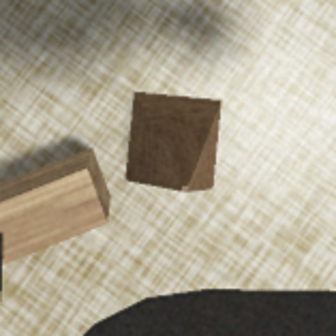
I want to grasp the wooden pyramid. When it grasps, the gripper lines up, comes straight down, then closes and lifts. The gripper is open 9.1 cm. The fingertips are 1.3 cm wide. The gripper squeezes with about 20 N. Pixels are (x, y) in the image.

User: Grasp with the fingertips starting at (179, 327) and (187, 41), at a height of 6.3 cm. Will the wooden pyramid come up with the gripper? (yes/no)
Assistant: yes
